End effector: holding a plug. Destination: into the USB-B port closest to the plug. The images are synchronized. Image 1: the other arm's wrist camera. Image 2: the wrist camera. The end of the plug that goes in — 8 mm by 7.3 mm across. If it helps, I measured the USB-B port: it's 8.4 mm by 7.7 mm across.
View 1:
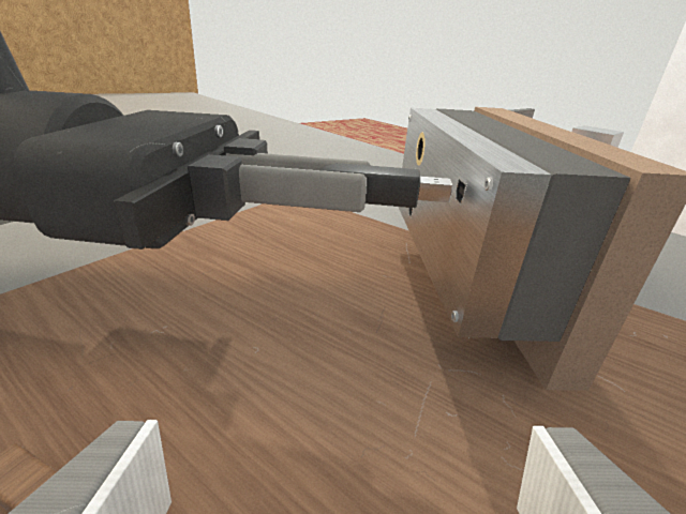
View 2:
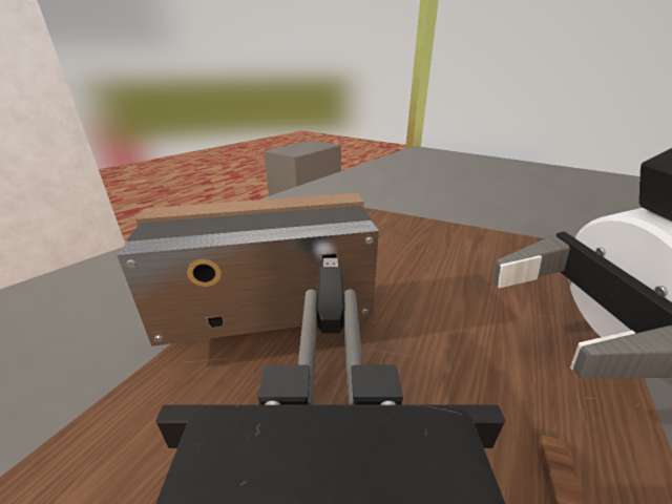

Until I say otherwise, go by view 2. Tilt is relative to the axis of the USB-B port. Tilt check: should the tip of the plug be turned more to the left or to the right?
left

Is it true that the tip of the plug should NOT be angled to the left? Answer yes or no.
no
